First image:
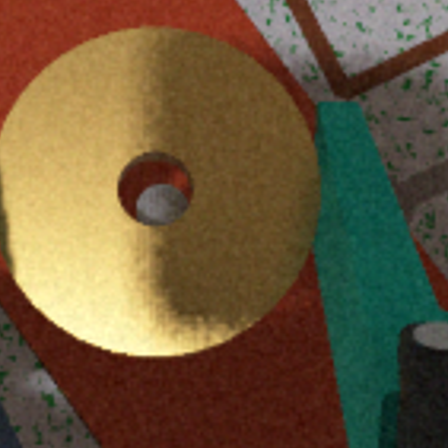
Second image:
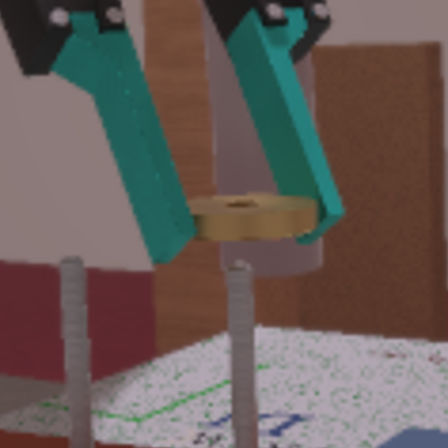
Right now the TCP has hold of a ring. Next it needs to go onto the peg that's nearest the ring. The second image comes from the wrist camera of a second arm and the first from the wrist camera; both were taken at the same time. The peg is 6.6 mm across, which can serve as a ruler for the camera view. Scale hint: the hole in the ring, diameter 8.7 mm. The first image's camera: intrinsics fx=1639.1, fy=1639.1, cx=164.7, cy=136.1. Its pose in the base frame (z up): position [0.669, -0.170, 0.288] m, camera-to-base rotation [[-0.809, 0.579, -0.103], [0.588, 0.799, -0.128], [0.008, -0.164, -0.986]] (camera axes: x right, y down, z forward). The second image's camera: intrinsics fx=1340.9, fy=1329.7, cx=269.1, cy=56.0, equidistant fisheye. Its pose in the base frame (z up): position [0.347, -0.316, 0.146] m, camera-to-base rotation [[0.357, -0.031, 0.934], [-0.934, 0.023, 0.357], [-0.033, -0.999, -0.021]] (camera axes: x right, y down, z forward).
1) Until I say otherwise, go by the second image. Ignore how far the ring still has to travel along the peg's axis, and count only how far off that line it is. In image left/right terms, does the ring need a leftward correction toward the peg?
Yes

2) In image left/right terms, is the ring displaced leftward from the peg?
No

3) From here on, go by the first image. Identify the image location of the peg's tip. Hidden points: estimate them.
(162, 209)

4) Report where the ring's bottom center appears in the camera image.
(155, 196)

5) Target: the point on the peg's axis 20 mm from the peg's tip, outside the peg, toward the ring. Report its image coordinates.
(163, 187)

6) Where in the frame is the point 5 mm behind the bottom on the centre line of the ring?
(155, 190)

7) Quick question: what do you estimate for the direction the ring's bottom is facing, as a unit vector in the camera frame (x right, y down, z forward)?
[-0.01, 0.16, 0.99]

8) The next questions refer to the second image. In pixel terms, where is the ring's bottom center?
(242, 229)

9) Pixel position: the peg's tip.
(239, 263)

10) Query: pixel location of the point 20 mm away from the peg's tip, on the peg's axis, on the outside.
(236, 185)

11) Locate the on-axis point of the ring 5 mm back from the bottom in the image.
(241, 209)

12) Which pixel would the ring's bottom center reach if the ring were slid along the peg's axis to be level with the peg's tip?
(243, 263)

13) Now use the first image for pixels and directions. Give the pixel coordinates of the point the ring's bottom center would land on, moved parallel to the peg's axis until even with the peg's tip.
(155, 205)
